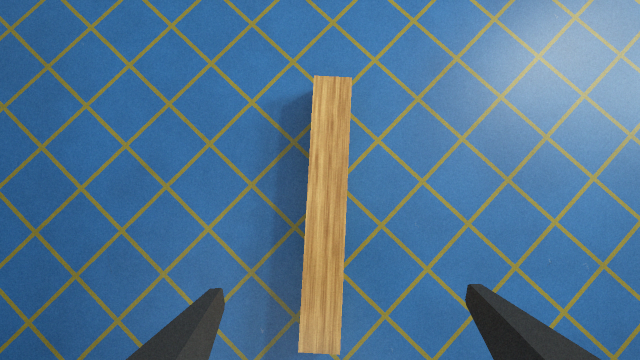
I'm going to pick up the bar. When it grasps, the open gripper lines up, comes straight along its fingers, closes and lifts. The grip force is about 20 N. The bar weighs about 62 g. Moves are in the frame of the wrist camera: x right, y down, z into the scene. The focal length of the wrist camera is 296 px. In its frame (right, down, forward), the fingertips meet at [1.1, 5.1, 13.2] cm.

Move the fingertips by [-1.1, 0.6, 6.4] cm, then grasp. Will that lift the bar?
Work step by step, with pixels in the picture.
Open fingertips: [238, 267] and [402, 264]
Their height above the table: 1.4 cm
Way in: clear.
The fingers overlap it by 1.2 cm from their tips.
Width at the pads: 2.6 cm
Once gripped, the pads press on it about 5° from head-on.
Weight: about 62 g
Center of mass: [326, 208]
The pads can hold that.
Answer: Yes

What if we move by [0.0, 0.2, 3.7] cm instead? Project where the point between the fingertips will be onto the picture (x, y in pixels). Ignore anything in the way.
[339, 273]

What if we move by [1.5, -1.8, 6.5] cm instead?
[359, 229]
